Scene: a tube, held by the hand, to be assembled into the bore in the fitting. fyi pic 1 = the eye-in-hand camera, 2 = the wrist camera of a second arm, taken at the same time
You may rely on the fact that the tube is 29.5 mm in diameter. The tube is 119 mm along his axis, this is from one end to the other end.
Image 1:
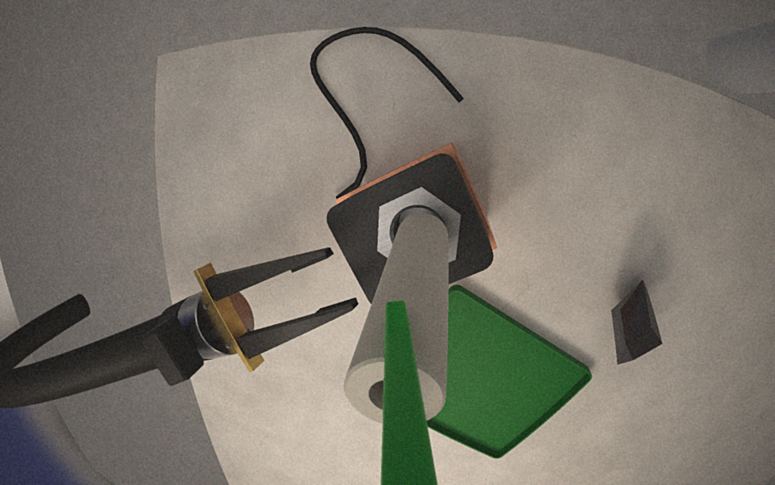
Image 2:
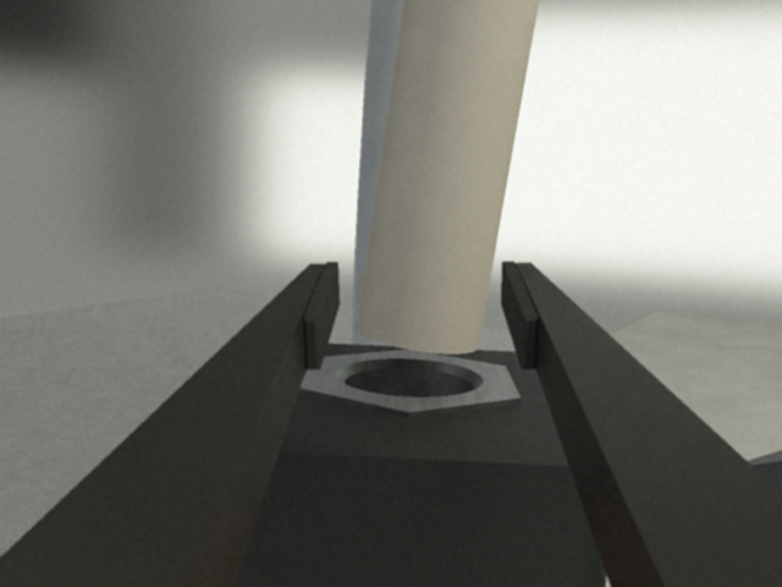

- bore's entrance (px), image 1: (417, 233)
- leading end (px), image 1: (422, 237)
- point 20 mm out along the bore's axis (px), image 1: (413, 243)
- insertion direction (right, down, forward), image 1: [0.19, -0.29, 0.94]
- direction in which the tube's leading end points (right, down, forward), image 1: [0.15, -0.39, 0.91]
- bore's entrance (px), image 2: (409, 376)
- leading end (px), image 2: (417, 336)
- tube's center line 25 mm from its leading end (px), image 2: (433, 232)
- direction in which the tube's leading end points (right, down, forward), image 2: [-0.15, 0.97, 0.17]
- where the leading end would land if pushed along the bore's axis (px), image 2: (415, 372)
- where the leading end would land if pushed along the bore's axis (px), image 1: (423, 233)
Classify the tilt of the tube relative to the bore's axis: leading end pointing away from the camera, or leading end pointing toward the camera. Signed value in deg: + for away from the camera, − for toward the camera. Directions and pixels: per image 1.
-5.0
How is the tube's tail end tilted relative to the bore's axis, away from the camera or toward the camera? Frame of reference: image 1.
away
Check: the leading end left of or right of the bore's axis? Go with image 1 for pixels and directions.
right
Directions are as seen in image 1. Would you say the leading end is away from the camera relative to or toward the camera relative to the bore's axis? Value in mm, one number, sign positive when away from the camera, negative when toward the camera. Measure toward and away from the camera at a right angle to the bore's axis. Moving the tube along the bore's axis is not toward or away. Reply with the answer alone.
-1.4
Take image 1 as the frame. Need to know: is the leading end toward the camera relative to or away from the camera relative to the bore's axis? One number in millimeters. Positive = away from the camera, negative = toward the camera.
-1.4
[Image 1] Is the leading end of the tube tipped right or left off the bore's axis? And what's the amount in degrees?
4.0° left
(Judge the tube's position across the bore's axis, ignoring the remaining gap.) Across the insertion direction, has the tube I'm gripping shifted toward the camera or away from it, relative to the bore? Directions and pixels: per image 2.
It has shifted away from the camera.
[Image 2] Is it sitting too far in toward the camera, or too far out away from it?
Too far out away from it
